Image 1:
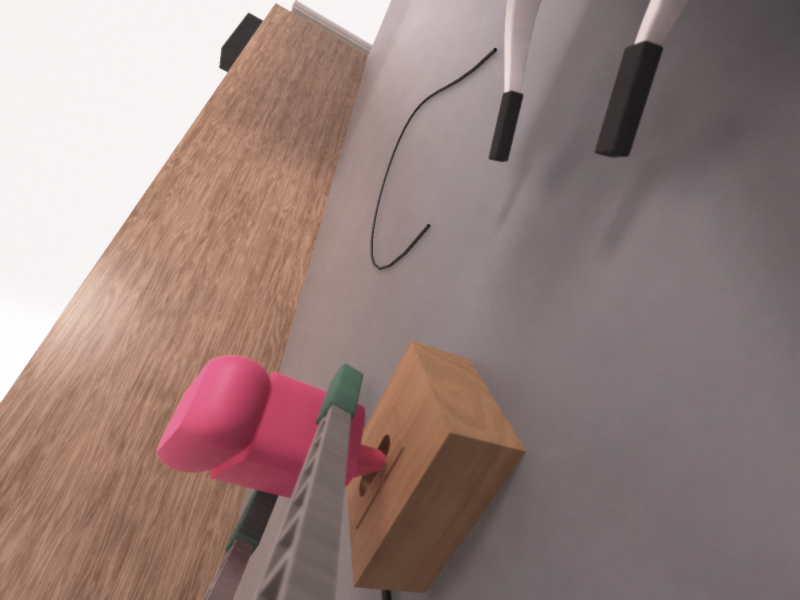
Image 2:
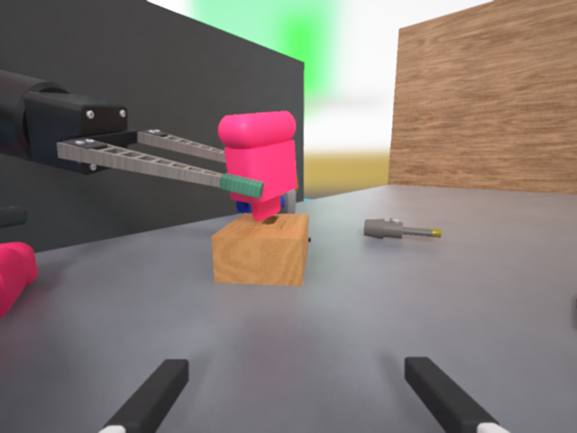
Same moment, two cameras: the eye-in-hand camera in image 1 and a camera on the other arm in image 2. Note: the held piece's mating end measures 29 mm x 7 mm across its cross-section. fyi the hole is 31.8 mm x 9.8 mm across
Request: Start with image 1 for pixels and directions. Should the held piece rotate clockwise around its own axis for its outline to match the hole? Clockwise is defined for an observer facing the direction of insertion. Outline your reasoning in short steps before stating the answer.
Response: Across its tip, its midline runs from (366, 474) to (369, 458)
Matched to the hole, that would run from (368, 472) to (366, 460)
So it's rolled about 31° clockwise
Final answer: no
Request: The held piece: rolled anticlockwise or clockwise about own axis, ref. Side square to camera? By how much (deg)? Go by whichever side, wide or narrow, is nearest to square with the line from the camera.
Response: anticlockwise, 17°
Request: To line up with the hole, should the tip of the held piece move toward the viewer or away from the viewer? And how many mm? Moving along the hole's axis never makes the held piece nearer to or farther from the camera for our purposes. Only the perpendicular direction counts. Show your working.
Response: Image 1: tip at (367, 466), hole at (374, 465)
Image 2: tip at (267, 215), hole at (270, 219)
Let g be the gap along the axis, d the offset away from image 1's camera, and s the offset downward in image 1
s ≈ 0.5 mm
In image 1 it looks 2.5 mm out along the axis: 0.93 g + 0.38 d = 2.5
In image 2 it looks -2.4 mm across the axis (right is positive): 0.83 d - 0.55 s = -2.4
Solving: g = 3.7 mm, d = -2.6 mm
Final answer: away, 2.6 mm
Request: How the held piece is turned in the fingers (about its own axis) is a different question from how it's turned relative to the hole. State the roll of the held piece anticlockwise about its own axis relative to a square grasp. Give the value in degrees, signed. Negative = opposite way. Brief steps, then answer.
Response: Across its tip, its midline runs from (366, 474) to (369, 458)
Square in the fingers, that would run from (368, 472) to (366, 460)
So it's rolled about 31° clockwise
Final answer: -31
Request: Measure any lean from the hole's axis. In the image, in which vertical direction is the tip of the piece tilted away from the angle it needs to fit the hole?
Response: Down
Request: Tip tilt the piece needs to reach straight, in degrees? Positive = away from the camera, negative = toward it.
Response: -8°
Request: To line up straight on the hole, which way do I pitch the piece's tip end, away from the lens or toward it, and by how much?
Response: Toward the lens, 8°
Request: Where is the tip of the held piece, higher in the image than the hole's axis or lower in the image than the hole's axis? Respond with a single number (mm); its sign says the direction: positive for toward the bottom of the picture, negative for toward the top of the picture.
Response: +0.5
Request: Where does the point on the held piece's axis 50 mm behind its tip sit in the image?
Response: (251, 429)
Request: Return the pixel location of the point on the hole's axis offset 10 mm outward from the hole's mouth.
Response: (352, 461)
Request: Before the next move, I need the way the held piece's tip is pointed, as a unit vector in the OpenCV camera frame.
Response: [0.80, 0.44, 0.41]
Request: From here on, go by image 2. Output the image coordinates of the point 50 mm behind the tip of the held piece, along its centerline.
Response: (261, 149)
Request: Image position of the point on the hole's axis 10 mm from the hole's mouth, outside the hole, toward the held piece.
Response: (270, 207)
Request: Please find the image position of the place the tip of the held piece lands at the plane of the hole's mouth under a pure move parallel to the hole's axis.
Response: (267, 220)
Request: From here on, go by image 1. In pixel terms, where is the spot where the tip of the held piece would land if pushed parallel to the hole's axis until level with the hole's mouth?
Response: (376, 467)
